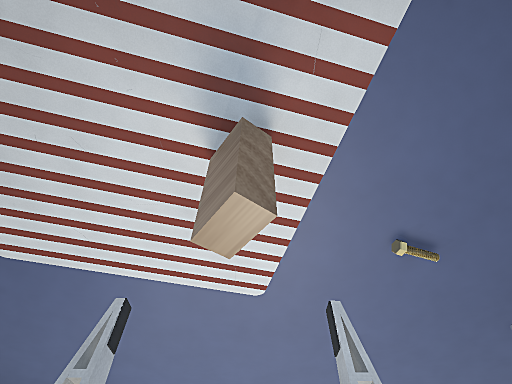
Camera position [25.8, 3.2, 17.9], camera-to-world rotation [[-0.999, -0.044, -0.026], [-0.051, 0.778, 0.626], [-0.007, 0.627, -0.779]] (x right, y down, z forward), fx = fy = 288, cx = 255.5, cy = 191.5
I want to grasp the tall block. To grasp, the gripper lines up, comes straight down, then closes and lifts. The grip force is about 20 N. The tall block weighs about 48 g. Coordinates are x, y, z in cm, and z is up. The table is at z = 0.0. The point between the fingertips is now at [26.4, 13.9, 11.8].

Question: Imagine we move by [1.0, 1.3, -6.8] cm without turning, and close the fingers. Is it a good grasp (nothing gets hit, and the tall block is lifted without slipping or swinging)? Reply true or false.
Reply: false

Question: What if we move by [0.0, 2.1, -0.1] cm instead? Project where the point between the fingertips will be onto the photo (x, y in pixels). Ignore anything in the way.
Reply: [229, 327]

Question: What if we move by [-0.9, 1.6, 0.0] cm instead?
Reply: [249, 325]

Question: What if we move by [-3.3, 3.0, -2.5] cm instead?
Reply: [294, 293]

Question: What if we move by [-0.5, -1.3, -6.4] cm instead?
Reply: [247, 181]

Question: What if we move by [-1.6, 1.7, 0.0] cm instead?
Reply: [265, 326]

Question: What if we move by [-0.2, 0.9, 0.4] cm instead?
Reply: [232, 324]

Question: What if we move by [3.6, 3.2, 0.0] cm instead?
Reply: [151, 338]

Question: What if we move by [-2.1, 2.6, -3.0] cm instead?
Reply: [272, 279]
